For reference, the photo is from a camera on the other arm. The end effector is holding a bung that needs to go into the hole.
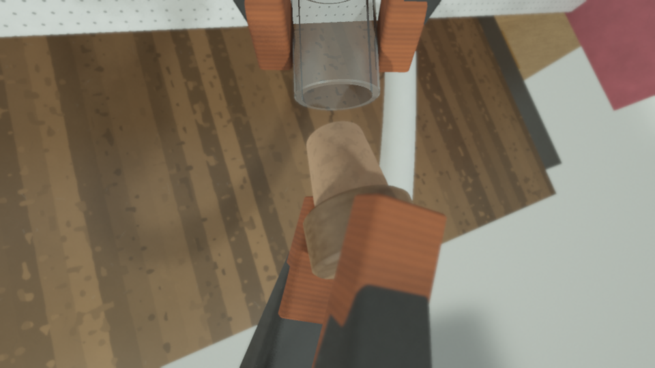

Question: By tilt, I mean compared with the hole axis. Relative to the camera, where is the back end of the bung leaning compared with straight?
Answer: Toward the camera
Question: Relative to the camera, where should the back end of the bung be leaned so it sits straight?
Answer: Away from the camera
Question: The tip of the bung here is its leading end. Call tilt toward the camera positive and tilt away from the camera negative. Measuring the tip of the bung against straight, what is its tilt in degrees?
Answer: -26°
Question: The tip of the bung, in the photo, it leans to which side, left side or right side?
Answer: left
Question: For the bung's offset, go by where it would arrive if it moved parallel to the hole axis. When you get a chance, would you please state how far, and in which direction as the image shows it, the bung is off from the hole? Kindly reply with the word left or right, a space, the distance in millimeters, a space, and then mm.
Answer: left 1.2 mm
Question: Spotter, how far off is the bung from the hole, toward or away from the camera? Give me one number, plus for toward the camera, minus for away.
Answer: -2.3 mm
